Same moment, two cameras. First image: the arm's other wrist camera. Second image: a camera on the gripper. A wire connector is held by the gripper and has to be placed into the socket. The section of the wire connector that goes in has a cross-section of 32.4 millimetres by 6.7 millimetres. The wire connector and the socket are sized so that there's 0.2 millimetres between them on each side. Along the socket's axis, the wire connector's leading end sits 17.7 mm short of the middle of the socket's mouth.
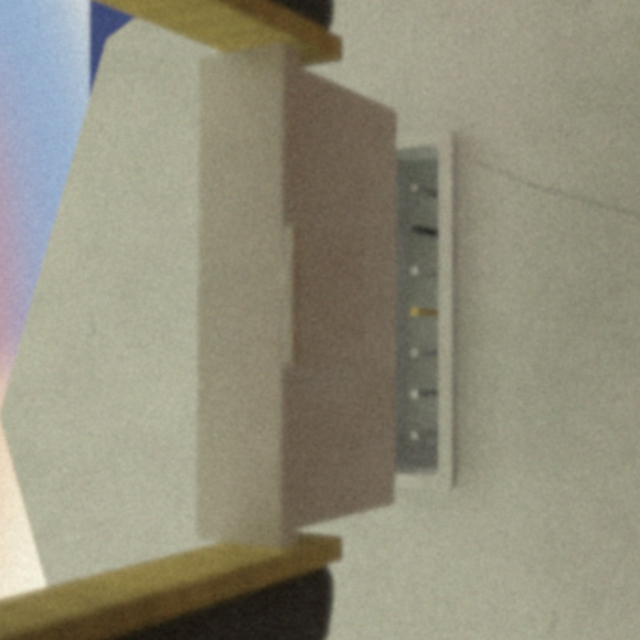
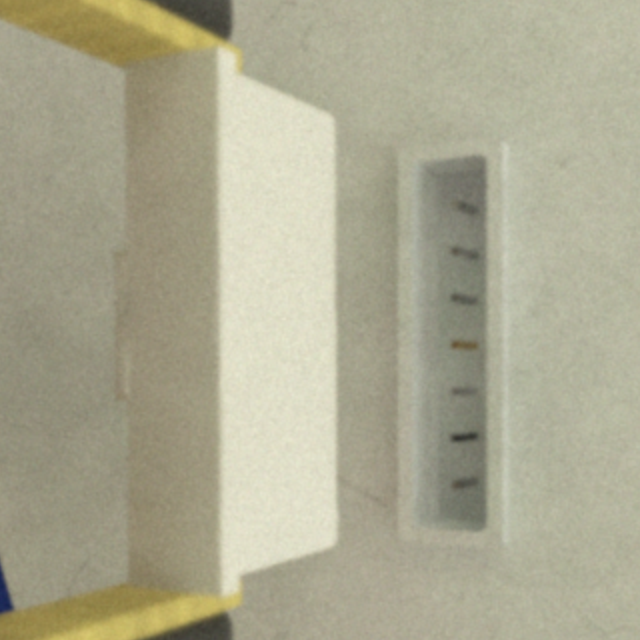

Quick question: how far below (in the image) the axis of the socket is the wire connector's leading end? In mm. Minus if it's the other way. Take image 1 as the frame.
0.0

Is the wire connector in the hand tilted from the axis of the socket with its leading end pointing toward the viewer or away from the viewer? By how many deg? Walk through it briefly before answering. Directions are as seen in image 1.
Leading end at (362, 307)
10 mm back along its center line: (292, 301)
If it were straight, that would be at (292, 302)
The difference has a component of 0.2 px away from the viewer
At about 11.12 px/mm, that's 0.2 / 11.12 = 0.0 mm
Its back end leans asin(0.0 / 10) = 0° that way
Answer: 0°

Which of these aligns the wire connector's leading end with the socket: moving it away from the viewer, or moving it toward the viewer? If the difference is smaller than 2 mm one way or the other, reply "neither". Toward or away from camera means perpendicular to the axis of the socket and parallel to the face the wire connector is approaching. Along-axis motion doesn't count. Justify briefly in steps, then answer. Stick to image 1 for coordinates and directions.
Image 1: leading end at (362, 307), socket at (407, 311)
Image 2: leading end at (298, 331), socket at (448, 344)
Let g be the gap along the axis, d the offset away from image 1's camera, and s the offset downward in image 1
s ≈ 0.0 mm
In image 1 it looks 3.7 mm out along the axis: 0.48 g + 0.88 d = 3.7
In image 2 it looks 11.4 mm out along the axis: 0.36 g - 0.93 d + 0.02 s = 11.4
Solving: g = 17.7 mm, d = -5.4 mm
Answer: away

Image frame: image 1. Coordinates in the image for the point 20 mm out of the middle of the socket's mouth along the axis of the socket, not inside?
(292, 302)

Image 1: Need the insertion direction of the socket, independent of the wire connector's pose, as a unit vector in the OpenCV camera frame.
[0.49, 0.00, 0.87]

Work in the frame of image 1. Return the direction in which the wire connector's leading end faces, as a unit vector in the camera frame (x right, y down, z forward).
[0.49, 0.01, 0.87]

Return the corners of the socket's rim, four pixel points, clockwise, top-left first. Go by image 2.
(411, 162), (487, 154), (487, 532), (411, 527)

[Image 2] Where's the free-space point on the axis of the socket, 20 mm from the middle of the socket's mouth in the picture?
(347, 335)

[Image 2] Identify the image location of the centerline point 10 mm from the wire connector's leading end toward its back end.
(227, 327)

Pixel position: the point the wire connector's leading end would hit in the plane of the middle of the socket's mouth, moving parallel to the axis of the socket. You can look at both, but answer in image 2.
(393, 340)

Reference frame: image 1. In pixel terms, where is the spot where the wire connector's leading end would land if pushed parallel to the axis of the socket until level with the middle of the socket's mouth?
(455, 314)
